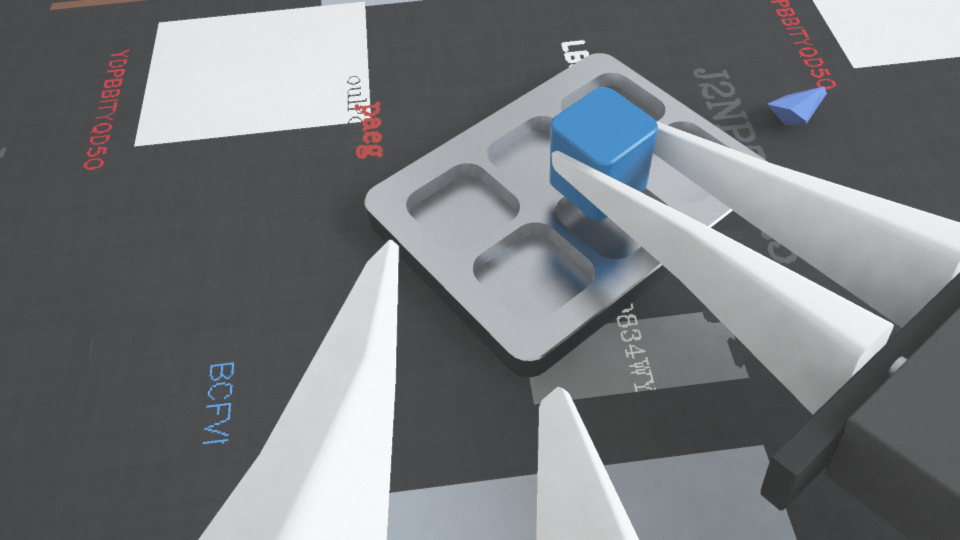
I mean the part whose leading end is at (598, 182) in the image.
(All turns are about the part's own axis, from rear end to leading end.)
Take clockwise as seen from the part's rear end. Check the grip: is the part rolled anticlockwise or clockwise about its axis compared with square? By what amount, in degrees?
0°
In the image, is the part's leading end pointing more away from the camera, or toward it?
Away
